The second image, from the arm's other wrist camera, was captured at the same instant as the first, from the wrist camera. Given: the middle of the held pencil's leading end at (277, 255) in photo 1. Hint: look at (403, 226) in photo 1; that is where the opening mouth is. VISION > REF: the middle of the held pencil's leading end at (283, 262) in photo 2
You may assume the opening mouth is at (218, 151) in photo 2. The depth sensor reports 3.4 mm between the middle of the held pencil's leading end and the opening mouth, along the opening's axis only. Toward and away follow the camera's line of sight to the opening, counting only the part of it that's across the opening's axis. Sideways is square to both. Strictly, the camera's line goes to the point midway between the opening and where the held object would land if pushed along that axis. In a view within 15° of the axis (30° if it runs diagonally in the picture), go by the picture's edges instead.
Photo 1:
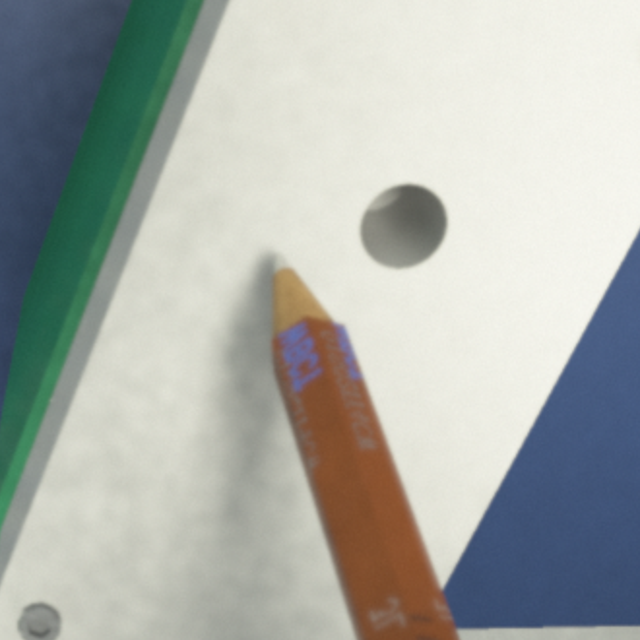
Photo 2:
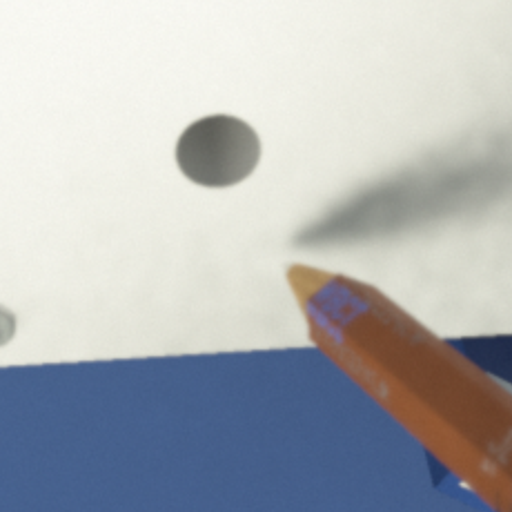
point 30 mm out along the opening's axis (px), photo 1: (456, 321)
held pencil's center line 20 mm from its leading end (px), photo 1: (322, 388)
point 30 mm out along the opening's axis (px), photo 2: (245, 344)
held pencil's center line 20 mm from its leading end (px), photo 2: (366, 333)
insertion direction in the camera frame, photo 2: [-0.07, -0.54, 0.84]
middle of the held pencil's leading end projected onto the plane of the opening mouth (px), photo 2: (279, 242)
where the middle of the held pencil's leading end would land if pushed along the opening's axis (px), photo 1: (274, 245)

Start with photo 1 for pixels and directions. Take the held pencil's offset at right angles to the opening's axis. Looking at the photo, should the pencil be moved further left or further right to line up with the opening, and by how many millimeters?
Further right, 11.5 mm

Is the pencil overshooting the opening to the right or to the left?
left

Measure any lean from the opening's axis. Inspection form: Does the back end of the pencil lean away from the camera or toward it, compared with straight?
The back end leans 21.3° away from the camera.

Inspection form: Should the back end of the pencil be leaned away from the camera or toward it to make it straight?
The back end should be leaned 21.3° toward the camera.

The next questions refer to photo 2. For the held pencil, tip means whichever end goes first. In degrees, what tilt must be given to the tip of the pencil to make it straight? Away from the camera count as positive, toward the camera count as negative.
-13.1°

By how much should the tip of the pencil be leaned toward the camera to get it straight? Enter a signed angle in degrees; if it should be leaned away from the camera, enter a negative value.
13.1°
